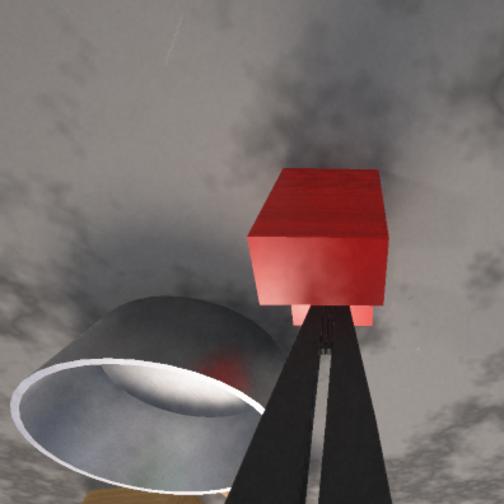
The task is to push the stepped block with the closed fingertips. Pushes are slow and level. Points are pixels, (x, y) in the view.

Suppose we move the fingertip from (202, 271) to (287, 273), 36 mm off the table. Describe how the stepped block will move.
It slides along with almost no turn.
